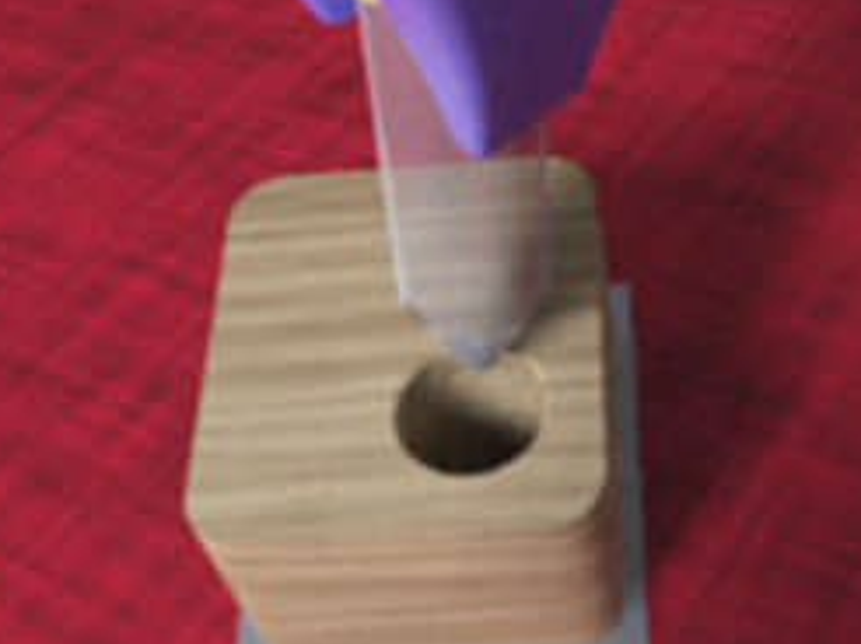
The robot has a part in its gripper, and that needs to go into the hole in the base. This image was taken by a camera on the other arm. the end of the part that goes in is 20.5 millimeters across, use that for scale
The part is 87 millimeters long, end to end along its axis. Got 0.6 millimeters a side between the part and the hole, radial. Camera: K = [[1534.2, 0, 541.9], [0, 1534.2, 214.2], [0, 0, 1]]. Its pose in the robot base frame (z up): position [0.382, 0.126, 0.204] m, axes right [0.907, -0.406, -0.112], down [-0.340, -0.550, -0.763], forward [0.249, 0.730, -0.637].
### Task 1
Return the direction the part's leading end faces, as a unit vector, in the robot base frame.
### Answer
[-0.02, 0.17, -0.99]
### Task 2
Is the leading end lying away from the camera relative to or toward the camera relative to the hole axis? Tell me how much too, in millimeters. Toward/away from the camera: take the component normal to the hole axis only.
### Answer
Away, 6 mm
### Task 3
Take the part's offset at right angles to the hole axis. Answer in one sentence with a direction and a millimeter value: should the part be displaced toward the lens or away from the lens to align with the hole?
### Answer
It should be displaced 6 mm toward the lens.
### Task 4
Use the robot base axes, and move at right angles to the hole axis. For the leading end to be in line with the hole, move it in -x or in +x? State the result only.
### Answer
-x
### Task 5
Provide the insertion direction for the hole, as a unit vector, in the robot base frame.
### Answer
[0.08, 0.17, -0.98]
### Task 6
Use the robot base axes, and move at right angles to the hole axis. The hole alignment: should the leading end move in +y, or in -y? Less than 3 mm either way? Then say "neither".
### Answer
-y
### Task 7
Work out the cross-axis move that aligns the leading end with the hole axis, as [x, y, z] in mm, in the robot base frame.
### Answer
[-4.2, -5.1, -1.2]
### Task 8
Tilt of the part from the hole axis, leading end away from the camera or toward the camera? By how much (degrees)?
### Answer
Toward, 1.2°
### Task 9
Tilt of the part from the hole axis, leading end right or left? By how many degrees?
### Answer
Left, 5.8°
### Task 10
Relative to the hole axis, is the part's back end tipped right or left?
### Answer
Right
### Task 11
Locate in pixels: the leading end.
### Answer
(480, 357)
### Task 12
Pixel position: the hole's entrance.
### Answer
(471, 406)
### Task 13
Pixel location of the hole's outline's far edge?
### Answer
(455, 347)
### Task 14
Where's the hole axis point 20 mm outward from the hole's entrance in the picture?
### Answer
(448, 327)
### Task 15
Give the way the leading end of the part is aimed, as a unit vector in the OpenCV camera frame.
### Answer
[0.02, 0.67, 0.75]
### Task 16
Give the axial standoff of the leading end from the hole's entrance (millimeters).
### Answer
3 mm
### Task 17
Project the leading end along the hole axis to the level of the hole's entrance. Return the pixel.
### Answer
(483, 367)
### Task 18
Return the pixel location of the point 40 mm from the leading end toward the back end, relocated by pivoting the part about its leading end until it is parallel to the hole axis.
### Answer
(434, 178)
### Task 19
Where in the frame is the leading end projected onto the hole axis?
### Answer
(468, 396)
